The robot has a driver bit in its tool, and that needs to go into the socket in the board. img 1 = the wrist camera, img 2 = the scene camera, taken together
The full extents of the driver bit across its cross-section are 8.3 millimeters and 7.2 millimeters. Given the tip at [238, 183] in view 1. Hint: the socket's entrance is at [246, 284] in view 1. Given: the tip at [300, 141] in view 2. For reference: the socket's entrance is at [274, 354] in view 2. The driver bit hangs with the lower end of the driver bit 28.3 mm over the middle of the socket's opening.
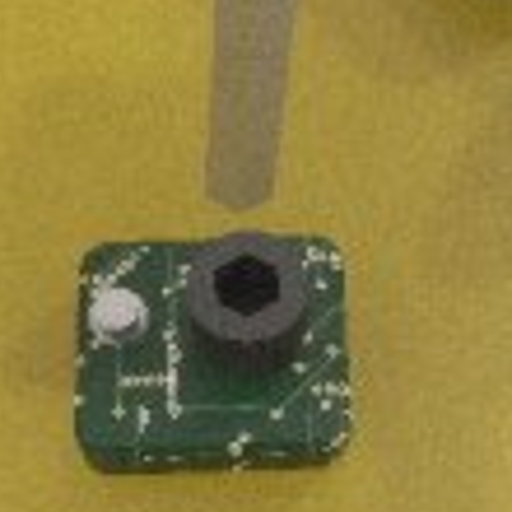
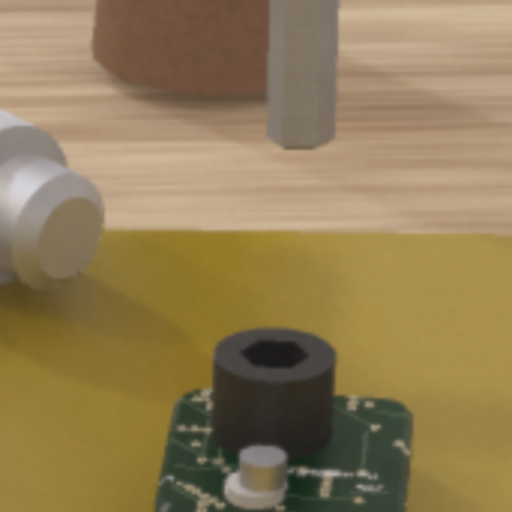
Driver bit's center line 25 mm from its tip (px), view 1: [251, 41]
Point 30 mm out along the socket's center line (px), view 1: [237, 159]
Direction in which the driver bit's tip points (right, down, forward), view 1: [-0.08, 0.48, 0.88]
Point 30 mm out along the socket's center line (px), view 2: [285, 127]
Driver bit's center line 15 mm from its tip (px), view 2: [304, 18]
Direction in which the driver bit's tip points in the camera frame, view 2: [0.02, 0.85, 0.53]
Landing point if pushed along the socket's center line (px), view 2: [290, 355]
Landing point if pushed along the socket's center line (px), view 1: [247, 298]
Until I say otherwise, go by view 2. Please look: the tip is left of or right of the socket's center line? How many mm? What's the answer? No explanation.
Right, 2.0 mm
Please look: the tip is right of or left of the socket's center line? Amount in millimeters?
Right, 2.0 mm
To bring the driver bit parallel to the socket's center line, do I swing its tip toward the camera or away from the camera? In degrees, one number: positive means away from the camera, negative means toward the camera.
4.9
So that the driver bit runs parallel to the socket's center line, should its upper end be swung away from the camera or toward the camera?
Toward
